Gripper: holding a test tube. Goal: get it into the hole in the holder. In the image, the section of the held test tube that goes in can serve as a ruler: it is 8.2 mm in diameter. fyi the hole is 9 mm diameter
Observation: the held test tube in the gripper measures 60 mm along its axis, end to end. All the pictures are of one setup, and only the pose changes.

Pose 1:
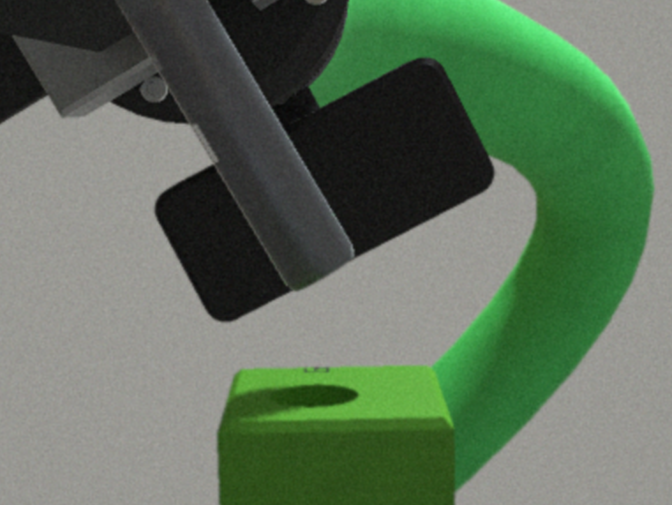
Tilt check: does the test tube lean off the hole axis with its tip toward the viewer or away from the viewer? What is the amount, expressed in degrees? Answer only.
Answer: toward, 2.5°

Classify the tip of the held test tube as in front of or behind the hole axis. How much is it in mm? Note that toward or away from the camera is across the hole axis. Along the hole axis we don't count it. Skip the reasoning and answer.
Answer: behind, 8 mm

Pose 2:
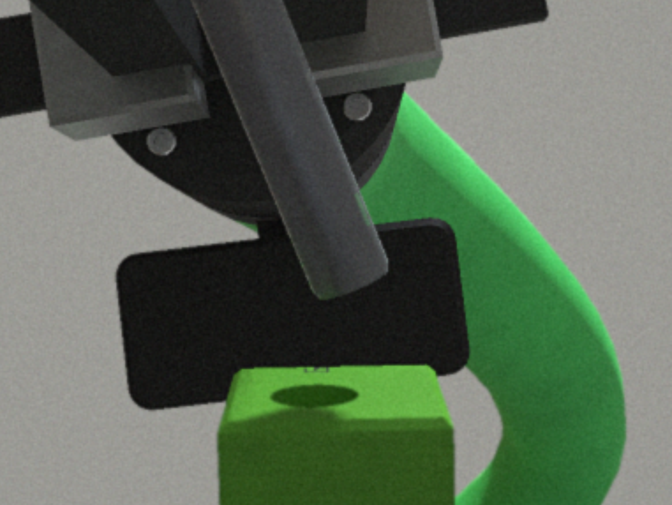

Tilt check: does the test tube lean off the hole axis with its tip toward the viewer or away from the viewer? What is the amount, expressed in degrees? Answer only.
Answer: away, 0.2°

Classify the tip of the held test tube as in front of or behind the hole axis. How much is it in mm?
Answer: behind, 1 mm

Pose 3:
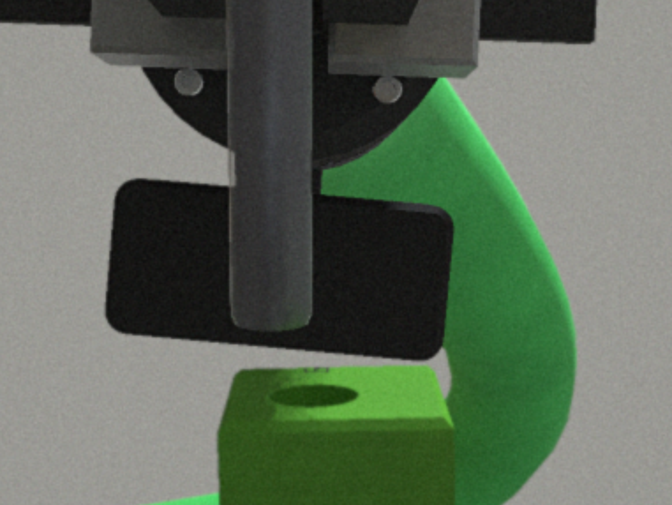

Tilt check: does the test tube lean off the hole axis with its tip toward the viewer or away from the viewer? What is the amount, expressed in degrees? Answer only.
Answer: away, 1.8°

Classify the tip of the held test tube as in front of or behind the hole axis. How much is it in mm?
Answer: behind, 1 mm

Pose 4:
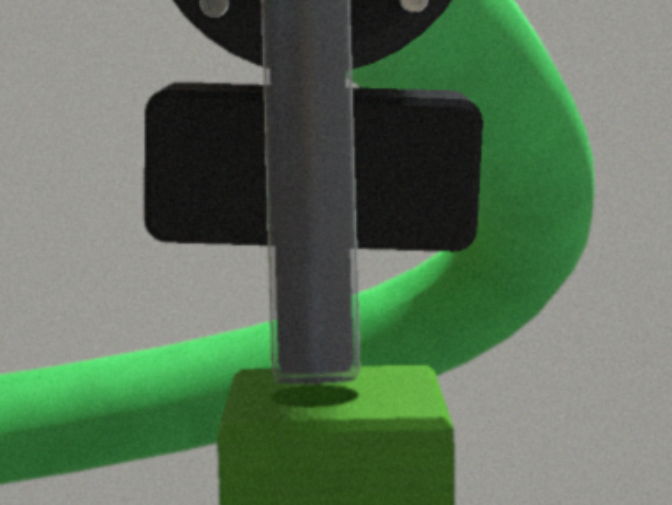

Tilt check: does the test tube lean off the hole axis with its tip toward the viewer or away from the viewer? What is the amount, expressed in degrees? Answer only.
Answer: toward, 8.8°

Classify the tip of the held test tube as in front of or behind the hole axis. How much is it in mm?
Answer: in front, 11 mm

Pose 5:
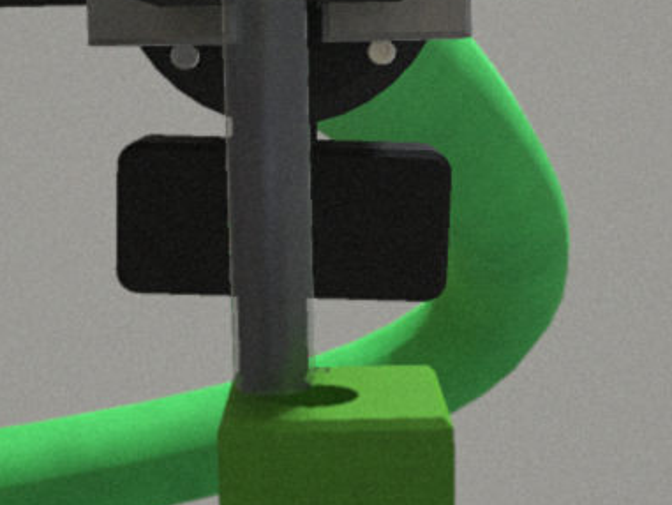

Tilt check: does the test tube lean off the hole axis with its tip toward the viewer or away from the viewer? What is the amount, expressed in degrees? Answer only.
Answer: 0.0°

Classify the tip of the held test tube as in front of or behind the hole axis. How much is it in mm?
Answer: 0 mm

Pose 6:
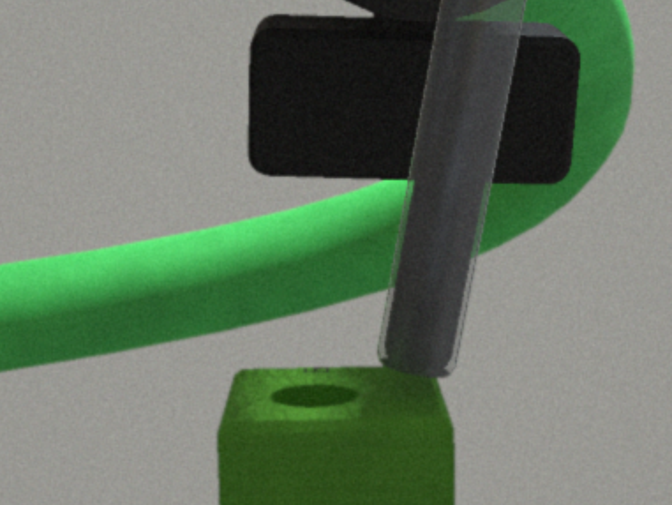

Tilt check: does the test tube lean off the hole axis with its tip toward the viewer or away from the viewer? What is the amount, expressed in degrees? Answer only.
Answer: toward, 0.5°

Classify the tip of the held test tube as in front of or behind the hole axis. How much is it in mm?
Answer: behind, 1 mm

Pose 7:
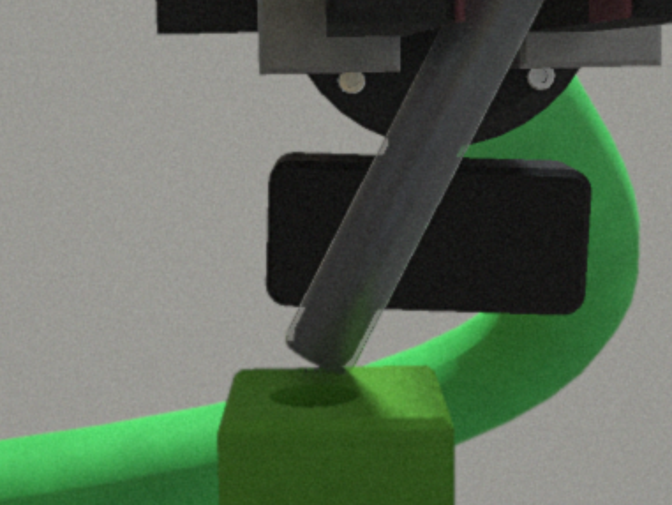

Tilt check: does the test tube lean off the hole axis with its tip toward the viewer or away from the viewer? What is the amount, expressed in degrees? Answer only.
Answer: away, 0.7°

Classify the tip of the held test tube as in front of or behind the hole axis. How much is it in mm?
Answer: behind, 9 mm
